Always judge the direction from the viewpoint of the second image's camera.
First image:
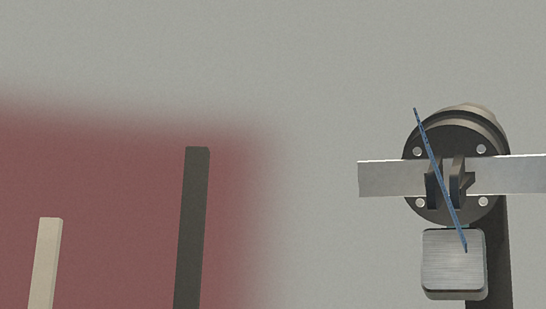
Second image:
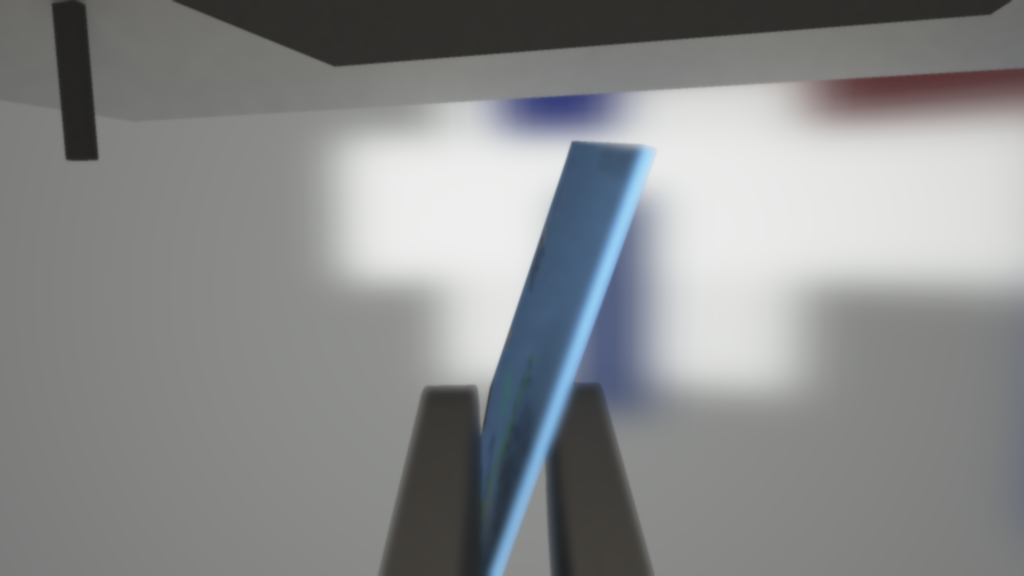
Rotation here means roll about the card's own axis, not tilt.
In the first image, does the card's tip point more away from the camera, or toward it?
toward
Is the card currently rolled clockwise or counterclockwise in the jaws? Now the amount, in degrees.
19 degrees clockwise
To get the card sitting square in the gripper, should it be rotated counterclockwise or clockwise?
counterclockwise
